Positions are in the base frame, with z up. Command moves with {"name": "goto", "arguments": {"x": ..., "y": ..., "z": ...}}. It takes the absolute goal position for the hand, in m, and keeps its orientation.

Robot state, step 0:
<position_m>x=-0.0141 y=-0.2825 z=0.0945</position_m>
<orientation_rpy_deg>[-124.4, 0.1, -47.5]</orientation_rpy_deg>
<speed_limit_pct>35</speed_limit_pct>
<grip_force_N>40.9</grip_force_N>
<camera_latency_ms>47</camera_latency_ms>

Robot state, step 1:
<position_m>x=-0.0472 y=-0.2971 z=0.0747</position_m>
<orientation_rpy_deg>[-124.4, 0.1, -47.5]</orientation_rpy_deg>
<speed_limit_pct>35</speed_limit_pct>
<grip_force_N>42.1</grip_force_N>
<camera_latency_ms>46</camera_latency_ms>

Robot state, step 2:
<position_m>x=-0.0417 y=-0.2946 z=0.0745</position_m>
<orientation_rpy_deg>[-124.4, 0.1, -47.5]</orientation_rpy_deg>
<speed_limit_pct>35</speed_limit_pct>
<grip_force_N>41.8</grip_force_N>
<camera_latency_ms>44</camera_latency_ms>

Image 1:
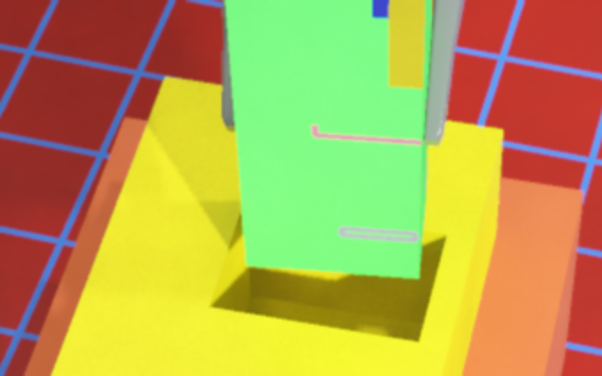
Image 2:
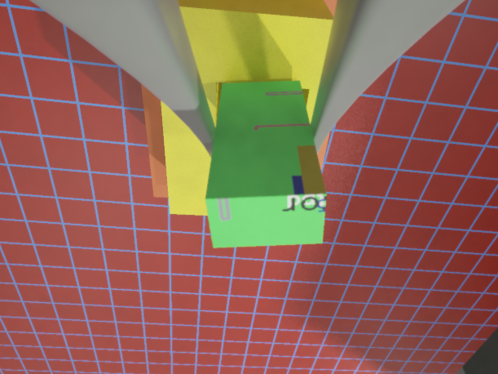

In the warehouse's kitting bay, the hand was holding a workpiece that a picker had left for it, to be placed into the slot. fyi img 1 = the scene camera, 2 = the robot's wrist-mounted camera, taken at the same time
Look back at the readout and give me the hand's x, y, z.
x=-0.0417 y=-0.2946 z=0.0745
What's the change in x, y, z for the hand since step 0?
x=-0.0276 y=-0.0121 z=-0.0200
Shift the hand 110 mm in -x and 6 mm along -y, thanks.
{"name": "goto", "arguments": {"x": -0.1517, "y": -0.3006, "z": 0.0745}}
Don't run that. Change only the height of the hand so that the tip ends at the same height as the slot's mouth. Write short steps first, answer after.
Now at x=-0.0417 y=-0.2946 z=0.0745
Move by x=0.0000 y=0.0000 z=-0.0028
x: -0.0417 + 0.0000 = -0.0417
y: -0.2946 + 0.0000 = -0.2946
z: 0.0745 - 0.0028 = 0.0717
Final answer: {"name": "goto", "arguments": {"x": -0.0417, "y": -0.2946, "z": 0.0717}}
